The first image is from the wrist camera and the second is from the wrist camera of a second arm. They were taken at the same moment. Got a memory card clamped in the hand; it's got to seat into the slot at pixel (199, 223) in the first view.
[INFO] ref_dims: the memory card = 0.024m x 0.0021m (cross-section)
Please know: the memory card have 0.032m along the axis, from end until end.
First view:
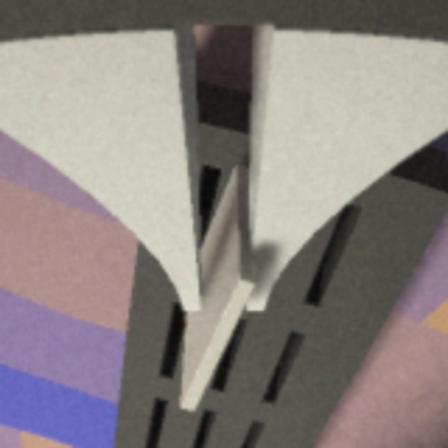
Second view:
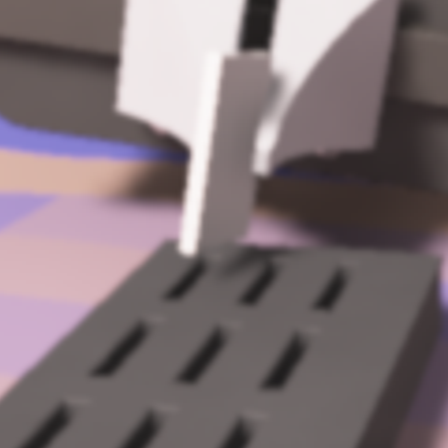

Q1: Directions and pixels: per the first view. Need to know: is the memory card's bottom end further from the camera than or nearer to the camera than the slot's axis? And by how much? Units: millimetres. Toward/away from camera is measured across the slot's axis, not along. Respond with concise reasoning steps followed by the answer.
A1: The first view: leading end at (217, 225), slot at (199, 223)
The second view: leading end at (215, 244), slot at (191, 275)
Let g be the gap along the axis, d the offset away from the first view's camera, and s the offset to the right in the first view
s ≈ 2.9 mm
In the first view it looks -0.6 mm out along the axis: 0.64 g + 0.77 d - 0.02 s = -0.6
In the second view it looks 5.2 mm out along the axis: 0.95 g - 0.29 d - 0.09 s = 5.2
Solving: g = 4.4 mm, d = -4.4 mm
Answer: Nearer, 4.4 mm
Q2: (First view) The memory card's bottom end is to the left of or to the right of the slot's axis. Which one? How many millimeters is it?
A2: Right, 2.9 mm
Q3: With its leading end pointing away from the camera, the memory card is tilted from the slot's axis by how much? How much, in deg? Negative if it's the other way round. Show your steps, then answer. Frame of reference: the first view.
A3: Leading end at (217, 225)
30 mm back along its center line: (215, 341)
If it were straight, that would be at (183, 360)
The difference has a component of 23.0 px nearer to the camera
At about 4.73 px/mm, that's 23.0 / 4.73 = 4.9 mm
Its back end leans asin(4.9 / 30) = 9° that way, so its leading end points further from the camera
Answer: 9
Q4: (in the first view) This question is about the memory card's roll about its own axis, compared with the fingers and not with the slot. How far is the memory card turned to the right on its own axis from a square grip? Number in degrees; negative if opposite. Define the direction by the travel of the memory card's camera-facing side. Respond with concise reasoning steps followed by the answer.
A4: Across its leading end, its midline runs from (211, 223) to (223, 227)
Square in the fingers, that would run from (210, 225) to (223, 225)
So it's rolled about 20° to the right
Answer: 20
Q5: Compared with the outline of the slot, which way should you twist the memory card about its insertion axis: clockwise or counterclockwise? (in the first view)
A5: Twist it counterclockwise.
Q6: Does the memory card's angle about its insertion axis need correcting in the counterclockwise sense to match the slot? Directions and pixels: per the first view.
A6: Yes.
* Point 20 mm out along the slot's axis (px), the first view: (177, 302)
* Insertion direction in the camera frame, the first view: [0.15, -0.79, 0.60]
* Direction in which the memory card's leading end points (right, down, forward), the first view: [0.00, -0.71, 0.70]
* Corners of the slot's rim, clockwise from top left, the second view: (203, 253), (220, 254), (179, 299), (160, 298)
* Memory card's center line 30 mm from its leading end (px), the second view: (241, 66)
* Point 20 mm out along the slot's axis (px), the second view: (189, 158)
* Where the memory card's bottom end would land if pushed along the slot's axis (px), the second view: (216, 269)
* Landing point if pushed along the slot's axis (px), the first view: (221, 209)
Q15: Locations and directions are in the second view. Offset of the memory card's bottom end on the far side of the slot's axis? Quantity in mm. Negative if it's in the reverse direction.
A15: 3.2
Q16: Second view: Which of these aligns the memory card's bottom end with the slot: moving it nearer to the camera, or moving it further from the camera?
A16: Nearer
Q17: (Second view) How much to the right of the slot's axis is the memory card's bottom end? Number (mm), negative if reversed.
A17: 4.1
